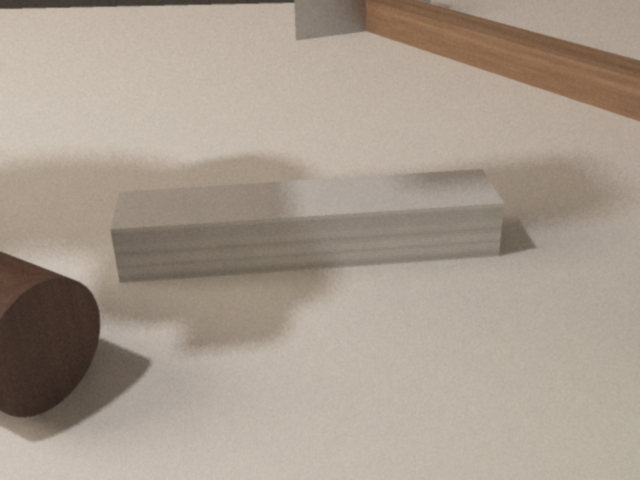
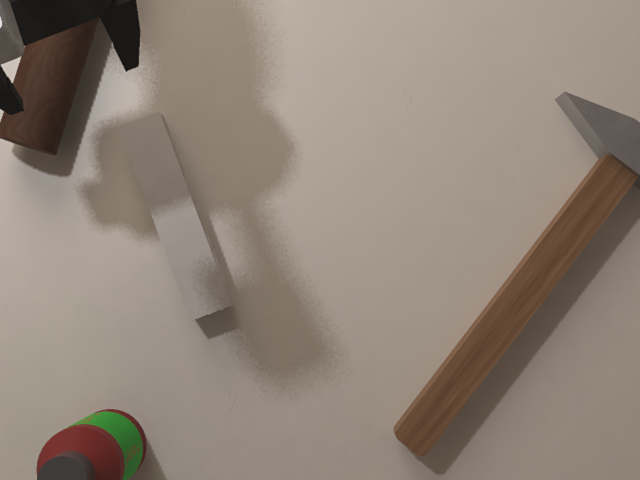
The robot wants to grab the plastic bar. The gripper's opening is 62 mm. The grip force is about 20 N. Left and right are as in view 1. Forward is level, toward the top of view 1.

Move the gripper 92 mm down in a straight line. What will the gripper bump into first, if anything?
The rod
